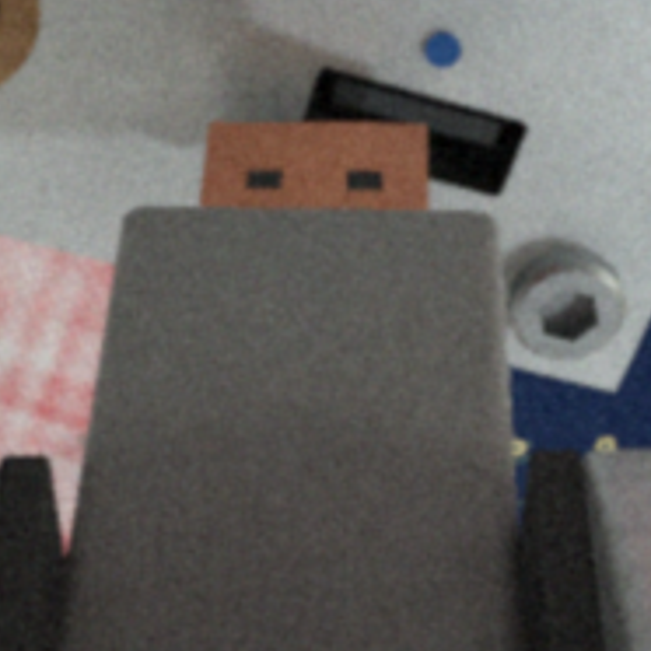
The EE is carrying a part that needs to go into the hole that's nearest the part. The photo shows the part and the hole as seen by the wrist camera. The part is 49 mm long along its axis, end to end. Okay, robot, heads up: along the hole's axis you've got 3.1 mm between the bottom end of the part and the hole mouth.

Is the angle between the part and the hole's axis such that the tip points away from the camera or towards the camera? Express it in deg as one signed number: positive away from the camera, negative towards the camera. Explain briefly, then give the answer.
Tip at (317, 155)
30 mm back along its center line: (298, 532)
If it were straight, that would be at (321, 477)
The difference has a component of 55.7 px away from the camera
At about 17.89 px/mm, that's 55.7 / 17.89 = 3.1 mm
Its tail end leans asin(3.1 / 30) = 6° that way, so its tip points towards the camera
=> -6
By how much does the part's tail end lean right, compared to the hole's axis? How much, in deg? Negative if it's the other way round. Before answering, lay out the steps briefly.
Tip at (317, 155)
30 mm back along its center line: (298, 532)
If it were straight, that would be at (321, 477)
The difference has a component of 27.6 px left
At about 22.45 px/mm, that's 27.6 / 22.45 = 1.2 mm
Its tail end leans asin(1.2 / 30) = 2° that way, so its tip points right
=> -2
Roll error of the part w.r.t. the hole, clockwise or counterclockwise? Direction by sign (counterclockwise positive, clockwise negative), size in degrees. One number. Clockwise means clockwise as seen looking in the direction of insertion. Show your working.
Across its tip, its midline runs from (209, 154) to (425, 156)
Matched to the hole, that would run from (213, 127) to (419, 183)
So it's rolled about 17° counterclockwise
=> 17
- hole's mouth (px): (412, 133)
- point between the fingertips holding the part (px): (291, 579)
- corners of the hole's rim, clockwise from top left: (319, 64), (530, 123), (500, 199), (294, 143)
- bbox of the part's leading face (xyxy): [208, 118, 427, 190]
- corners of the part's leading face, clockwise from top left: (208, 118), (427, 121), (423, 190), (211, 188)
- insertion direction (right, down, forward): [0.01, -0.65, 0.76]
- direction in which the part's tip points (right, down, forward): [0.04, -0.73, 0.68]
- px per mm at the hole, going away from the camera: 16.1
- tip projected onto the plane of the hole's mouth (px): (317, 129)
